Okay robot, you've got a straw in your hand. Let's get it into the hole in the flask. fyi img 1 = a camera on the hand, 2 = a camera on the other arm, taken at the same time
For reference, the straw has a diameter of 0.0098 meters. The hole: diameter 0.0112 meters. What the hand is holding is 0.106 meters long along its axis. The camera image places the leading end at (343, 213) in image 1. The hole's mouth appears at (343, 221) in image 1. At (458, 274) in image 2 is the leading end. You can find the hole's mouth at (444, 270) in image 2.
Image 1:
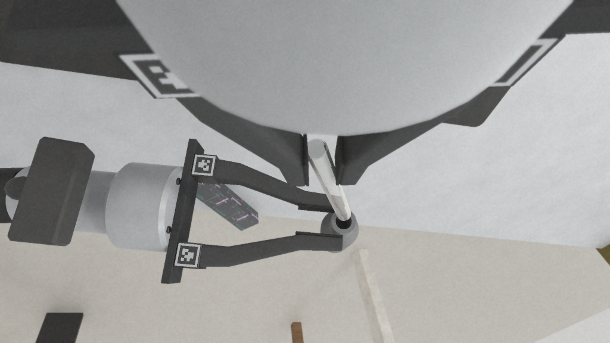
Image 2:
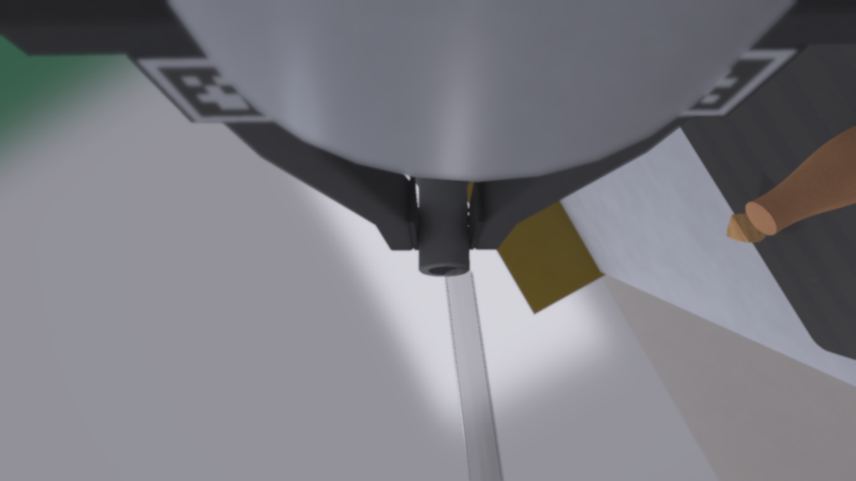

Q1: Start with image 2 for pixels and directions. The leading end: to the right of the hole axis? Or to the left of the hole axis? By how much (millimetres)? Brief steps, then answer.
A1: Leading end at (458, 274), hole at (444, 270)
Gap along the axis ≈ 1.5 mm
Pushed straight in, it lands at (458, 270)
Its miss has a component of 14.2 px right
Scale that way ≈ 2.92 px/mm
Offset = 14.2 / 2.92 = 4.9 mm
Final answer: Right, 4.9 mm

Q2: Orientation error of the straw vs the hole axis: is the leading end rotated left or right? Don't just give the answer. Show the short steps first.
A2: Leading end at (458, 274)
50 mm back along its center line: (479, 430)
If it were straight, that would be at (463, 432)
The difference has a component of 15.1 px right
At about 3.35 px/mm, that's 15.1 / 3.35 = 4.5 mm
Its tail end leans asin(4.5 / 50) = 5° that way, so its leading end points left
Final answer: Left

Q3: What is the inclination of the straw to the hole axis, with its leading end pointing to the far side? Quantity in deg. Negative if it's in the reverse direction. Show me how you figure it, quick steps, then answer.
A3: If it were straight, the straw would be seen about 76° from end-on
It's seen about 65° from end-on
Its tail end leans 76 - 65 = 11° to the near side, so its leading end points to the far side
Final answer: 11
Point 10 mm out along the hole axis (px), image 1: (344, 219)
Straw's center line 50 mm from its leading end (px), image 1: (334, 191)
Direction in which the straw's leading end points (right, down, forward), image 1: [0.22, 0.37, 0.90]
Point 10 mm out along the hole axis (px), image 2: (444, 299)
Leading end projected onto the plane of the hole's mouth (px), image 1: (343, 214)

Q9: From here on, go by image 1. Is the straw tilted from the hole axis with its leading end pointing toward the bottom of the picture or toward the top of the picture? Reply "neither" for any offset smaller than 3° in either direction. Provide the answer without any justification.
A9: Down

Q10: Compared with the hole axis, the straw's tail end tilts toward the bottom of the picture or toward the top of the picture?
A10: Up
